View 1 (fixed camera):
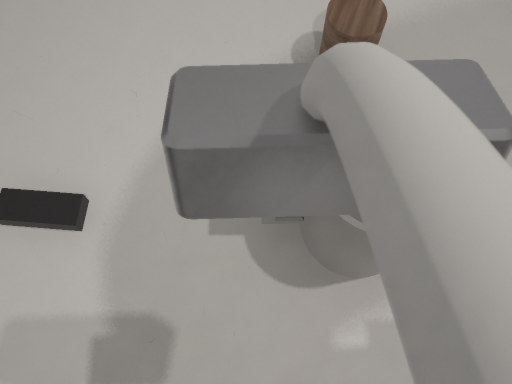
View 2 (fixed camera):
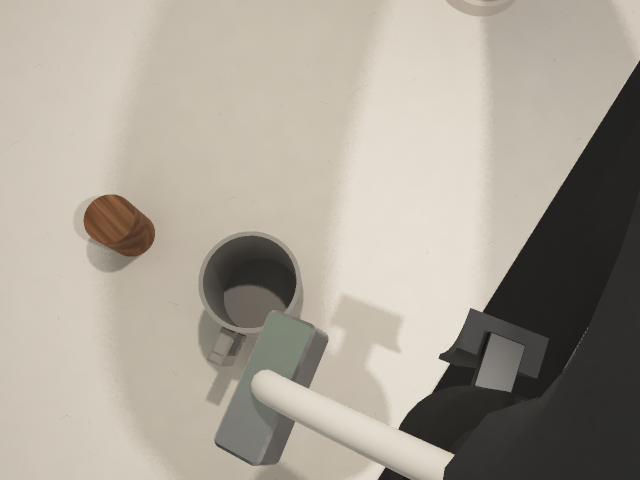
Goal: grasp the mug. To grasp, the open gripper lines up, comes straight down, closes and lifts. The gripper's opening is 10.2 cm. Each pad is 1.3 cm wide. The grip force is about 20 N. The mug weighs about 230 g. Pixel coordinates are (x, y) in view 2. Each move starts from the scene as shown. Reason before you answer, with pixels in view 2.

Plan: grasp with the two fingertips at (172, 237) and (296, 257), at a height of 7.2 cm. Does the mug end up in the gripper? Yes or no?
Way in: a finger hits the mug at (294, 257).
Answer: No

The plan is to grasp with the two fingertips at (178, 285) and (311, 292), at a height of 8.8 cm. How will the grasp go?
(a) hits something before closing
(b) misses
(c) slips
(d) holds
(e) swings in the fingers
Way in: clear.
The fingers overlap it by 1.0 cm from their tips.
Width at the pads: 7.4 cm
Once gripped, the pads press on it head-on.
Weight: about 230 g
Center of mass: (254, 297), 0.2 cm horizontally from the middle of where it's gripped
The pads can hold that.
Answer: d

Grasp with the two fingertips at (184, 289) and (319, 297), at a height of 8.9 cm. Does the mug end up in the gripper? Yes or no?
Way in: clear.
The fingers overlap it by 0.9 cm from their tips.
Width at the pads: 7.5 cm
Once gripped, the pads press on it head-on.
Weight: about 230 g
Center of mass: (254, 297), 0.3 cm horizontally from the middle of where it's gripped
The pads can hold that.
Answer: Yes
